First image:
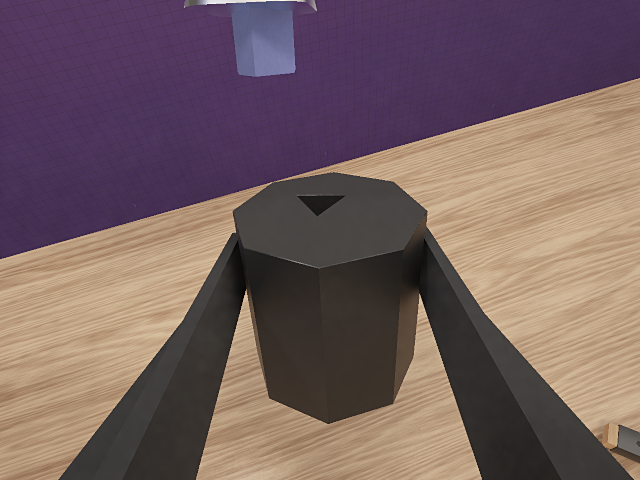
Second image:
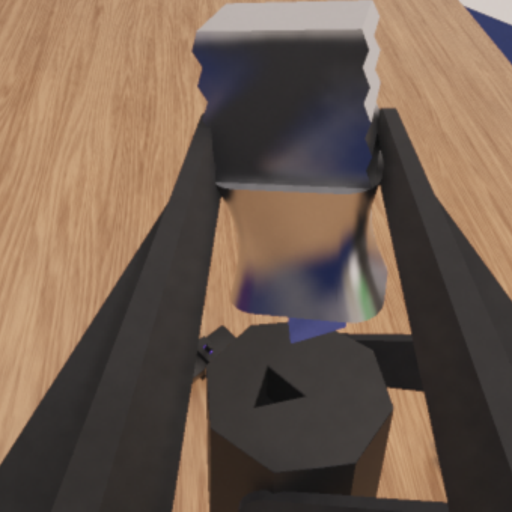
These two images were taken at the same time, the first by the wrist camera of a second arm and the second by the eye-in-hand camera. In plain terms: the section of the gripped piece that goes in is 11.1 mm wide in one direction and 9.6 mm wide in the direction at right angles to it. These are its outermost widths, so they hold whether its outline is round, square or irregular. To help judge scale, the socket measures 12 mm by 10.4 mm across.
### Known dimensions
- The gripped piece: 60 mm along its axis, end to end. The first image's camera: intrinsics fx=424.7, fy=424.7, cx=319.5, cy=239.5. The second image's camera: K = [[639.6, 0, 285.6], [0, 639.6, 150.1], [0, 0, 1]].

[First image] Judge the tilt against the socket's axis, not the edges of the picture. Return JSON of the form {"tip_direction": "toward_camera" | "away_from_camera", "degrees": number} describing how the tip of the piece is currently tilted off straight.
{"tip_direction": "toward_camera", "degrees": 7.7}
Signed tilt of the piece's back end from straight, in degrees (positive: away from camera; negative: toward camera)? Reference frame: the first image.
+7.7°
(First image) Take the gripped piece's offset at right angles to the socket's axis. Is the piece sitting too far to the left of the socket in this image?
Yes
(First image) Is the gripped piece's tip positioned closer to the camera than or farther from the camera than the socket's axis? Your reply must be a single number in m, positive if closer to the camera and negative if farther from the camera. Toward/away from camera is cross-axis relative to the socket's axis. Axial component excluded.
0.0066
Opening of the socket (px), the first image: x=320, y=201
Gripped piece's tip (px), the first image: x=263, y=74
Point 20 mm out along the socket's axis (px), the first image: x=315, y=115
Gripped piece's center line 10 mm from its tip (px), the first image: x=257, y=12
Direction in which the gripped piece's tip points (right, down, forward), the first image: [0.04, 0.91, 0.41]
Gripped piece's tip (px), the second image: x=313, y=324
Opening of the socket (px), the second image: x=276, y=389
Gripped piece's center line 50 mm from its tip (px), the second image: x=293, y=79
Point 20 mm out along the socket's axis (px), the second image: x=280, y=324
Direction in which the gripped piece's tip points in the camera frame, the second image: [0.08, 0.88, 0.46]
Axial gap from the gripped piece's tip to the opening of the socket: 0.0300 m
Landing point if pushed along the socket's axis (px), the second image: x=303, y=428
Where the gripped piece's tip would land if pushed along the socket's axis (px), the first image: x=279, y=218
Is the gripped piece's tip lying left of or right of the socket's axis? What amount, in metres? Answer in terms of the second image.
Right, 0.0066 m
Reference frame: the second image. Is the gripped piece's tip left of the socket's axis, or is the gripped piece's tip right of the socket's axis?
Right
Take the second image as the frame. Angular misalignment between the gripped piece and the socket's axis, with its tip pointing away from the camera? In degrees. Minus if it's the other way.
-1.2
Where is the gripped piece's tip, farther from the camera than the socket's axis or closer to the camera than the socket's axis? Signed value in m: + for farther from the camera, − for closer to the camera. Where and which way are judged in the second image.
-0.0095
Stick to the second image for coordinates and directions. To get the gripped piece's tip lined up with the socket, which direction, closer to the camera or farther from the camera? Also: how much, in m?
Farther, 0.0095 m
